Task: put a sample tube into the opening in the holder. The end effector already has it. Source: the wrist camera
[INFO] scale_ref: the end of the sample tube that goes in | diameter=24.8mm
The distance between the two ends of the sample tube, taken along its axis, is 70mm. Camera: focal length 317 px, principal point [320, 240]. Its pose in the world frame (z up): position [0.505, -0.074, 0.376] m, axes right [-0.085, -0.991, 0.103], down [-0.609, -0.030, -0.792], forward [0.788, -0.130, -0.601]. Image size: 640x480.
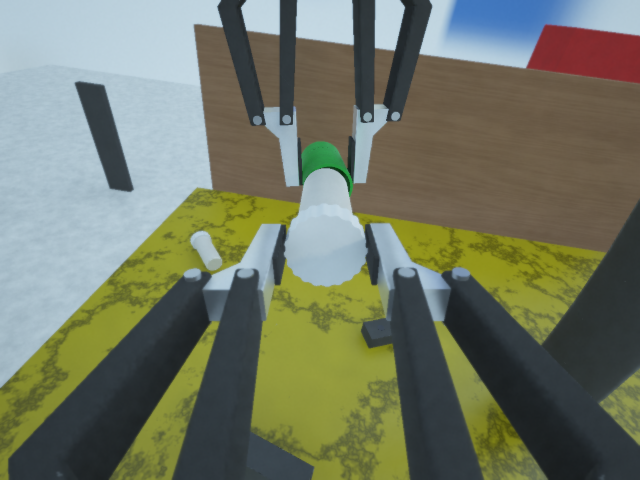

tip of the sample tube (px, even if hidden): [325, 189]
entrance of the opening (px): [328, 188]
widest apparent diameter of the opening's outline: 44 px
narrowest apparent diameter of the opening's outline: 41 px
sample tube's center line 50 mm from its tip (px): [325, 228]
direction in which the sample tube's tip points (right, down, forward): [0.01, -0.48, 0.88]
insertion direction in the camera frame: [-0.09, -0.53, 0.84]
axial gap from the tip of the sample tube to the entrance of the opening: 2.2 mm
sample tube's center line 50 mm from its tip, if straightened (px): [337, 235]
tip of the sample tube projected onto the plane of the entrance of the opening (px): [324, 187]
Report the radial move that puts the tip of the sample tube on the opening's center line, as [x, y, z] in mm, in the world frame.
[0.0, -2.0, 0.0]
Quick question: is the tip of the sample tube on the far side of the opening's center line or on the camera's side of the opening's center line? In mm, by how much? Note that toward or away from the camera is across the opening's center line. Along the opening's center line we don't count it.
camera's side, 0.7 mm
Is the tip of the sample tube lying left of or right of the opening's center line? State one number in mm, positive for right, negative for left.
-1.8
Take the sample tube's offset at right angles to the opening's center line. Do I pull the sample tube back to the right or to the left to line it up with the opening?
right
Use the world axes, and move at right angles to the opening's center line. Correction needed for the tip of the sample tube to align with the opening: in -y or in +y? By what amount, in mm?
-y, 2.0 mm
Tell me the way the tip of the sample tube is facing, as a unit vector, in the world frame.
[0.98, -0.11, -0.15]
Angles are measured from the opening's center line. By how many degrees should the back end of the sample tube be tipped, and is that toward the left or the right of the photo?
5°, toward the right.
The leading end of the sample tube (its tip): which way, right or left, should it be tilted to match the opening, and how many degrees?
Left, 5°
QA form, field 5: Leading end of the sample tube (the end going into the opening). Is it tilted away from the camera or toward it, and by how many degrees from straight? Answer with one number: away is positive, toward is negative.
5°
